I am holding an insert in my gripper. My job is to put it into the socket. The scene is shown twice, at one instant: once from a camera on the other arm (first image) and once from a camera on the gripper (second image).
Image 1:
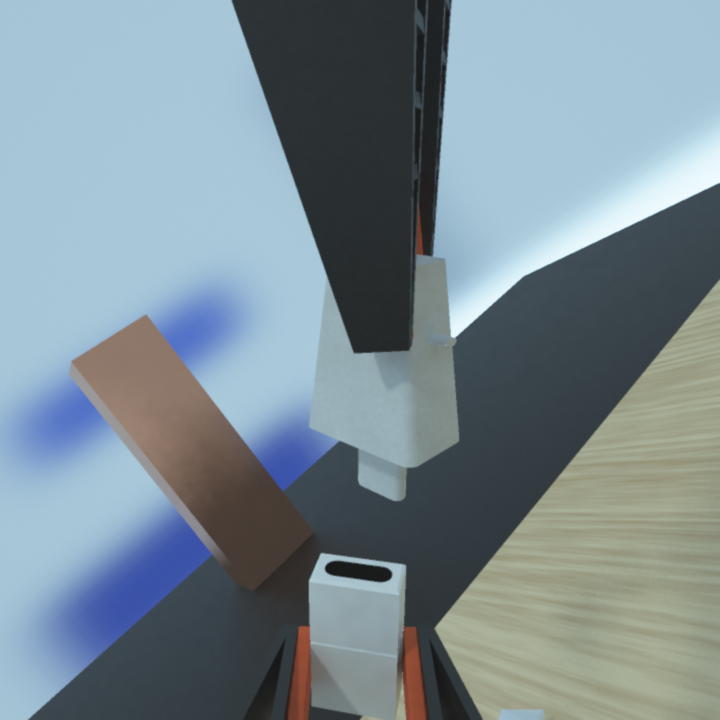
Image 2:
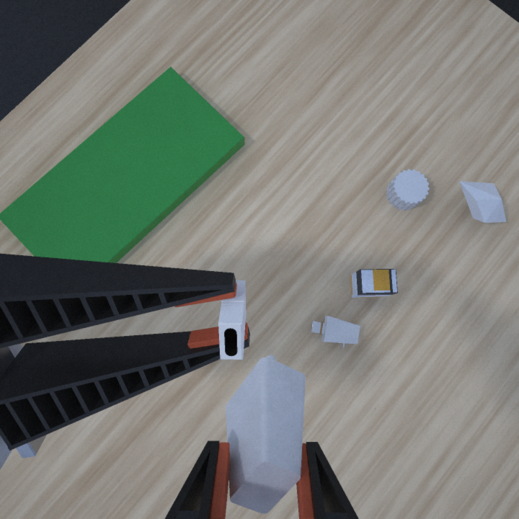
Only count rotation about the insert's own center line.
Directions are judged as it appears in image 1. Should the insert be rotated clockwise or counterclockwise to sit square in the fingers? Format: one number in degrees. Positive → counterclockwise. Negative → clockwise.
30
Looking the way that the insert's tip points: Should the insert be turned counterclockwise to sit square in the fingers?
Yes
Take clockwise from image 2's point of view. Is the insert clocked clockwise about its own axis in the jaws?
Yes
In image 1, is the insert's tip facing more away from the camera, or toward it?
Away
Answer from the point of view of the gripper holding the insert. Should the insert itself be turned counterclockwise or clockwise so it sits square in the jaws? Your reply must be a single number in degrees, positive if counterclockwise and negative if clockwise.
30
